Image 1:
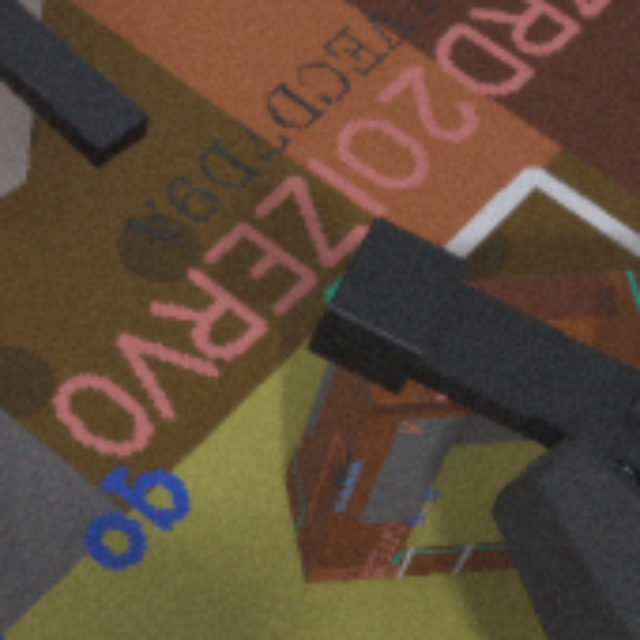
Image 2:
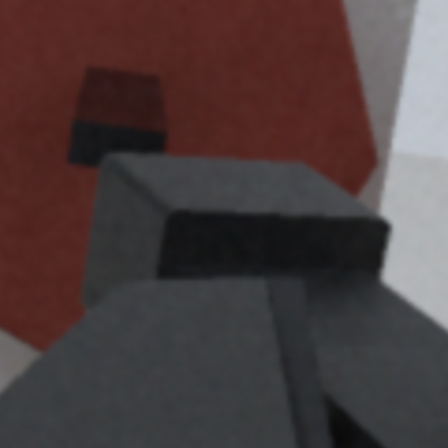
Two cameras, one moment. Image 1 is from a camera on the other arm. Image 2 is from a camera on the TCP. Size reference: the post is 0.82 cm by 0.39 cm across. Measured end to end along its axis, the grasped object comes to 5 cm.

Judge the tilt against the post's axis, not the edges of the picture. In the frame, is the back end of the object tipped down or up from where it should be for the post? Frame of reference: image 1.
up
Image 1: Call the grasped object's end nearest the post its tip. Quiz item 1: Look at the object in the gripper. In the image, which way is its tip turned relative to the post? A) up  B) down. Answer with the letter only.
B
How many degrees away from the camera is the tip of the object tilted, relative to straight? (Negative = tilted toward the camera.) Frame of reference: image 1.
-15°
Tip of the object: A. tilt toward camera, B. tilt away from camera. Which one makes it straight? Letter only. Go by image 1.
B
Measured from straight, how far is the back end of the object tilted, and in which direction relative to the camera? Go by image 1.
15°, away from the camera
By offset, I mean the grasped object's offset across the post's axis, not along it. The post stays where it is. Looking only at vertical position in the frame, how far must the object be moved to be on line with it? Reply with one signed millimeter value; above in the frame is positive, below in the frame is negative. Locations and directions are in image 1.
-4.7 mm
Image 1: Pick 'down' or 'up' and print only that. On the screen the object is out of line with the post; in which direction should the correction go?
down
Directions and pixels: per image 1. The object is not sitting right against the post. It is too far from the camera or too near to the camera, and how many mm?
Too far from the camera, by 2.9 mm.
